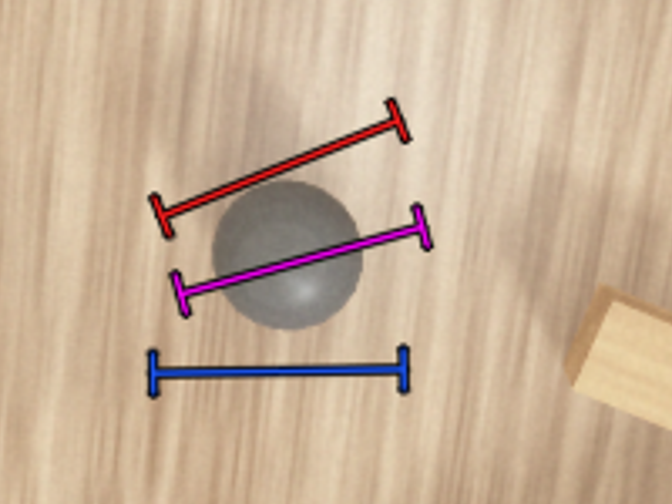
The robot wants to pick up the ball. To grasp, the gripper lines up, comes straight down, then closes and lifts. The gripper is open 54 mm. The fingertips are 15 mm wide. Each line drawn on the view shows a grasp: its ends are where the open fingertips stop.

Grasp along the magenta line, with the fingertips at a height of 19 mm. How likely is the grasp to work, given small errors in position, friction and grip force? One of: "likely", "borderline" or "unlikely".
likely
